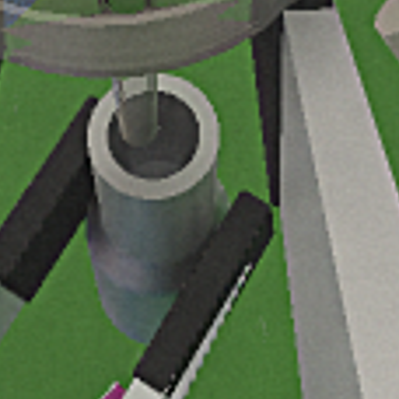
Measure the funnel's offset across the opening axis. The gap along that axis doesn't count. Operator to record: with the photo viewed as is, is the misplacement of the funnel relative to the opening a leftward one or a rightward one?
Leftward

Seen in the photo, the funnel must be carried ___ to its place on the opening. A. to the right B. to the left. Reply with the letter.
A

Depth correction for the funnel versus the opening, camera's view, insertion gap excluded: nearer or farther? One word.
nearer
